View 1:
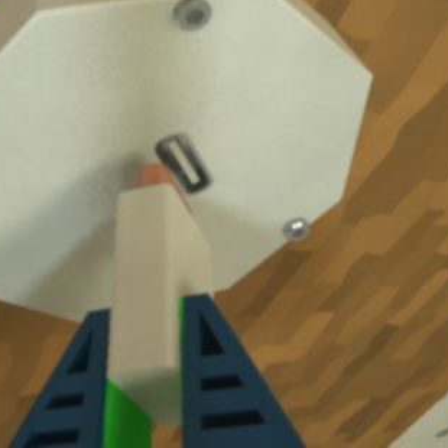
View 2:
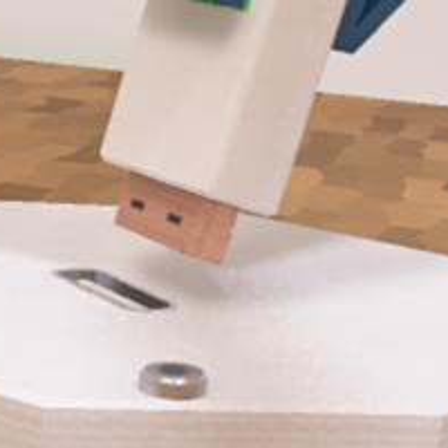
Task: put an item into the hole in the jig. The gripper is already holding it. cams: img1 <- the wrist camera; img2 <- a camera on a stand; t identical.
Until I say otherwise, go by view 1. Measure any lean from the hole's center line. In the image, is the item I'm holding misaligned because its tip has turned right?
Yes
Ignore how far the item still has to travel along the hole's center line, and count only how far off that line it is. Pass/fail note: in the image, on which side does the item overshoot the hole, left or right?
Left
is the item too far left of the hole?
yes
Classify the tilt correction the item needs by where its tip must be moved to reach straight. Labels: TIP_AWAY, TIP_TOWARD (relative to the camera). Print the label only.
TIP_AWAY
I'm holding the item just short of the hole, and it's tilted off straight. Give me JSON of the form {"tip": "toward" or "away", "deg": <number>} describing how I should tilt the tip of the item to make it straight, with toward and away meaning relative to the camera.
{"tip": "away", "deg": 2.3}
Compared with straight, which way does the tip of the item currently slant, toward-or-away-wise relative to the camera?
Toward the camera
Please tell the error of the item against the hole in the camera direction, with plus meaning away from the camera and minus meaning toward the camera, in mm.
-2.2 mm
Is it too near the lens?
Yes
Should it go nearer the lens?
No
